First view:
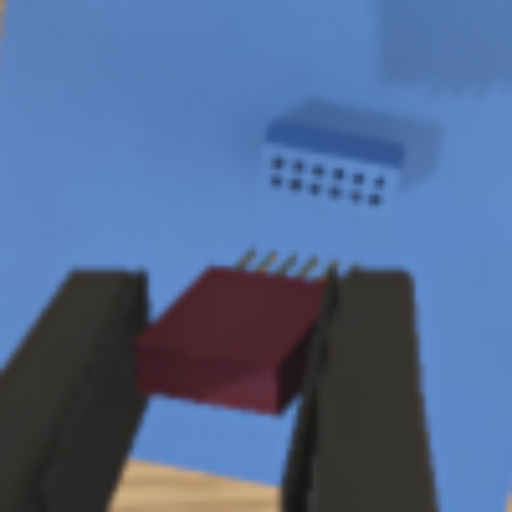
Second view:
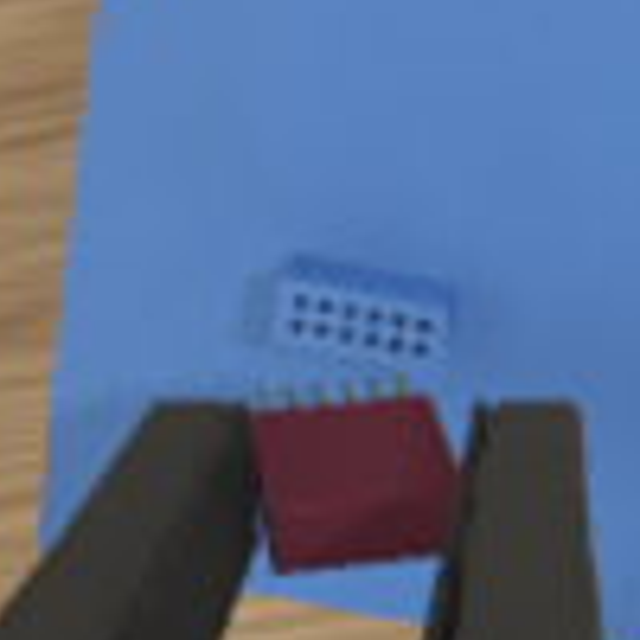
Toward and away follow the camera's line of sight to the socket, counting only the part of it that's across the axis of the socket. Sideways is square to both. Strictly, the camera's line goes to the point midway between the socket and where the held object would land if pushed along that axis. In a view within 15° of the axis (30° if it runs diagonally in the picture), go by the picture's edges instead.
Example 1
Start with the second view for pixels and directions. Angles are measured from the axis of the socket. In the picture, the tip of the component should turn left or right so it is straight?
right
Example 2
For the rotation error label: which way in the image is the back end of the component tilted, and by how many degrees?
Right, 15°
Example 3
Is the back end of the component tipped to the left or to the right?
right
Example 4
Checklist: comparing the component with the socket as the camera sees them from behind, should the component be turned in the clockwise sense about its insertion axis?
Yes
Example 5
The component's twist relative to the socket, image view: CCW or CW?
CCW
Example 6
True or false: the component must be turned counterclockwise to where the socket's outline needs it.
False
